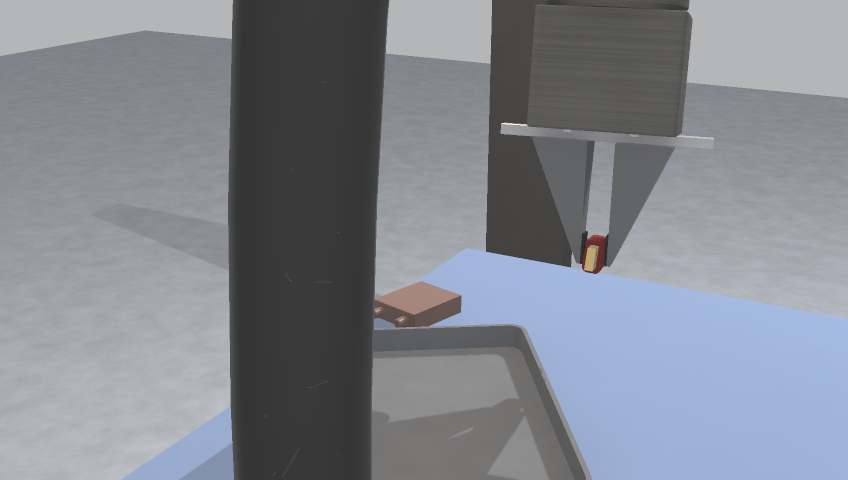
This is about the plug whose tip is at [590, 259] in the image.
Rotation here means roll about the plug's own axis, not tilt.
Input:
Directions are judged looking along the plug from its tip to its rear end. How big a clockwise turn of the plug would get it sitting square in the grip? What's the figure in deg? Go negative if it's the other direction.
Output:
-4
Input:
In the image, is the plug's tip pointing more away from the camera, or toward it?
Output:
toward
